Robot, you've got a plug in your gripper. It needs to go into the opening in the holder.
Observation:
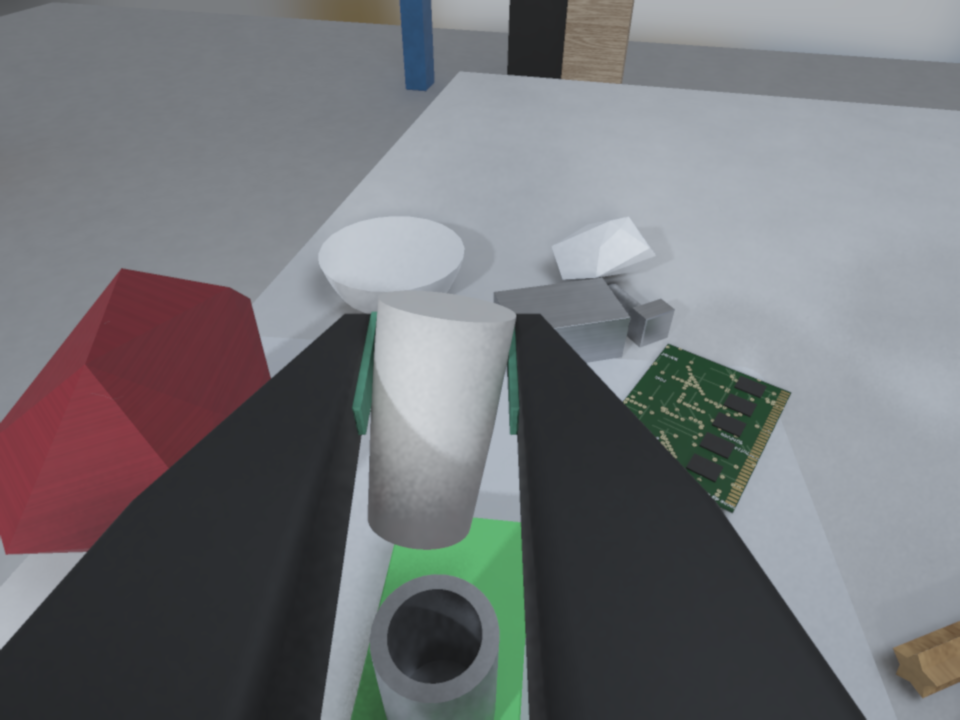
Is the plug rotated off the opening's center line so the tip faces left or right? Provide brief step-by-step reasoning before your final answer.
Tip at (419, 519)
30 mm back along its center line: (442, 347)
If it were straight, that would be at (406, 389)
The difference has a component of 42.1 px right
At about 6.98 px/mm, that's 42.1 / 6.98 = 6.0 mm
Its tail end leans asin(6.0 / 30) = 12° that way, so its tip points left
So: Left
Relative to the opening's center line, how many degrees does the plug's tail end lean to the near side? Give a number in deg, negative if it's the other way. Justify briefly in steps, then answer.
If it were straight, the plug would be seen about 35° from end-on
It's seen about 59° from end-on
Its tail end leans 59 - 35 = 24° to the far side, so its tip points to the near side
So: -24
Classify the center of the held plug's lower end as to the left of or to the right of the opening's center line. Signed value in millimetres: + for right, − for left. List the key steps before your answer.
Tip at (419, 519), opening at (434, 633)
Gap along the axis ≈ 41.0 mm
Pushed straight in, it lands at (431, 633)
Its miss has a component of 3.8 px left
Scale that way ≈ 4.79 px/mm
Offset = 3.8 / 4.79 = 0.8 mm
So: -0.8
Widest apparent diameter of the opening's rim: 98 px
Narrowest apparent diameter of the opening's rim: 92 px
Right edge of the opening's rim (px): (481, 626)
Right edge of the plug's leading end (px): (470, 522)
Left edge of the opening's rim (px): (386, 640)
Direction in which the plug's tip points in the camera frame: [-0.14, 0.95, 0.27]
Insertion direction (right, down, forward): [-0.01, 0.75, 0.66]
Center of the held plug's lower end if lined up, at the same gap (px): (424, 519)
